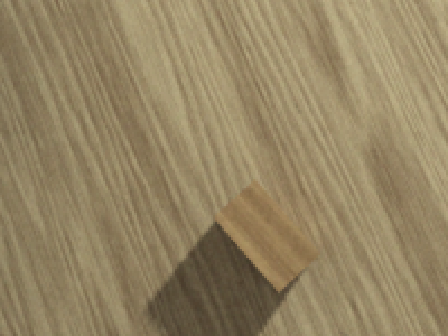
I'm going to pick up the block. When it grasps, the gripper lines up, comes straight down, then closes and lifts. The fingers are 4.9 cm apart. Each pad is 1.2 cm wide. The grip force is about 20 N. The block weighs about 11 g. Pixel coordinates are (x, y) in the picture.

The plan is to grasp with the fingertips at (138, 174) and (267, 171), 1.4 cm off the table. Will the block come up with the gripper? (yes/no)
no
